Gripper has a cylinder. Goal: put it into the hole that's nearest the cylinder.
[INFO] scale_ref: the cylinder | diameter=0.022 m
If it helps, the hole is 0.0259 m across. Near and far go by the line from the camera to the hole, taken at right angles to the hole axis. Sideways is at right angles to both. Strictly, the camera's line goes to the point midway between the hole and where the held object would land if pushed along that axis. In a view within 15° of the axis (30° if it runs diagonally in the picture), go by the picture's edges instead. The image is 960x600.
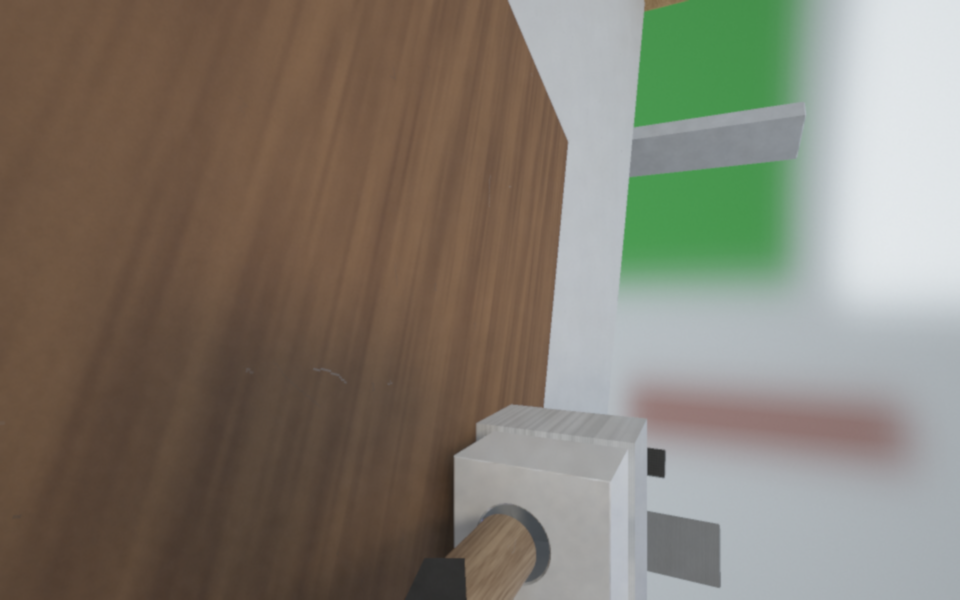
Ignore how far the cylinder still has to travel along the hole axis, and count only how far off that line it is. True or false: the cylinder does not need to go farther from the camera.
True
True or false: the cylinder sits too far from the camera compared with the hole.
True
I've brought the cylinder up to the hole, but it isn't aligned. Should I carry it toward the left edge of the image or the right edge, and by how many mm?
The right edge, 1.2 mm
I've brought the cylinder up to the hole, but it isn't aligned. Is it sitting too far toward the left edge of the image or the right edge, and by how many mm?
The left edge, 1.2 mm
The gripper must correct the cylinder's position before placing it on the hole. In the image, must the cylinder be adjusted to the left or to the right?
To the right
